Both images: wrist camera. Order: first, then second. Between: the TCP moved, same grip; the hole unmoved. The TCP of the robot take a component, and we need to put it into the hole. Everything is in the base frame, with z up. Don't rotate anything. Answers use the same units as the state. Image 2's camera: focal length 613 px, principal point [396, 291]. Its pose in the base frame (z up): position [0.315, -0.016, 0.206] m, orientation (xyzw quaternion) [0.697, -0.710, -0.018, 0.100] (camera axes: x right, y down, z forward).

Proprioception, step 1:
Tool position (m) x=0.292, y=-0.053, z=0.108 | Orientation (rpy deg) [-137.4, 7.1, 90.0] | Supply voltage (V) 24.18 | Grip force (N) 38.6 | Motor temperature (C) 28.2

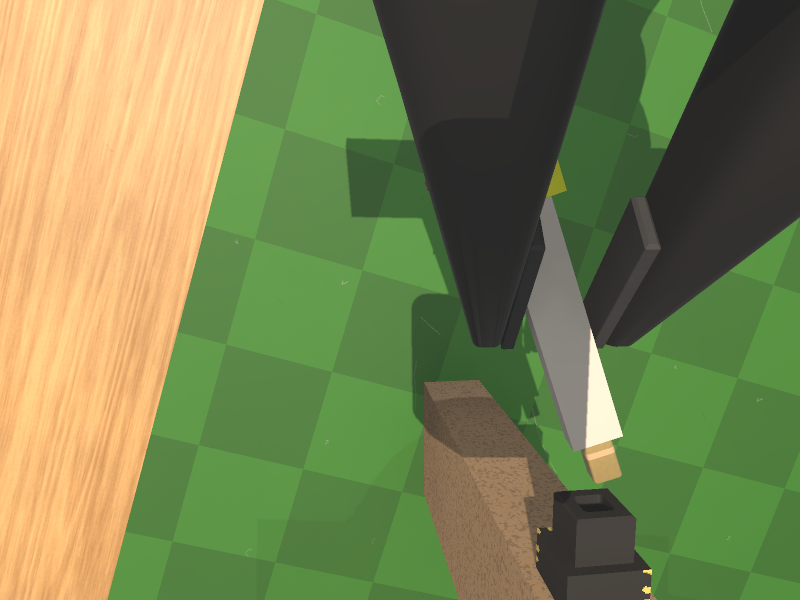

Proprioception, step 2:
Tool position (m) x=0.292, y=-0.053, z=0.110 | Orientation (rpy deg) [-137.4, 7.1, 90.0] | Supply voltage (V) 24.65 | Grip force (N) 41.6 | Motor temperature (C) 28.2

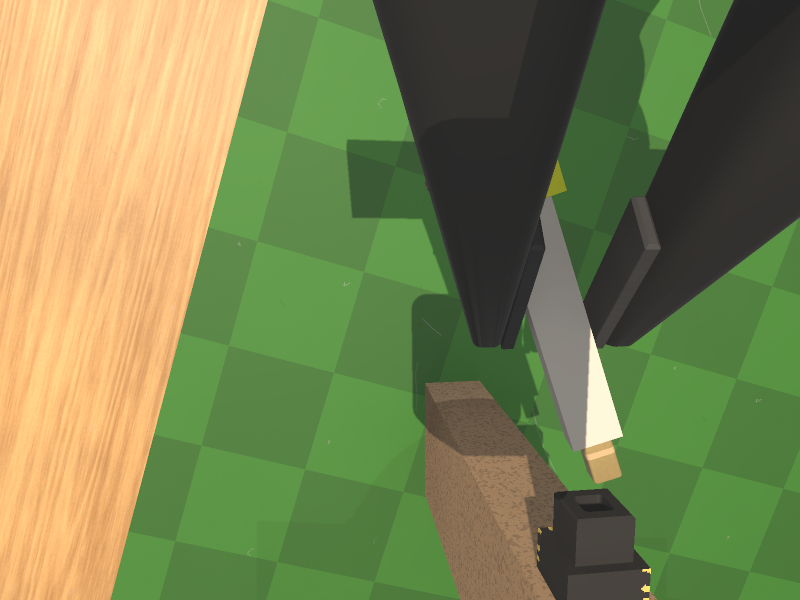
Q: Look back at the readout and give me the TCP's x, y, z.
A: x=0.292, y=-0.053, z=0.110
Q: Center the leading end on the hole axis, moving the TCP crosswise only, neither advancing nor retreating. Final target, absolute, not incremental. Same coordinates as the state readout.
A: x=0.292, y=-0.051, z=0.111
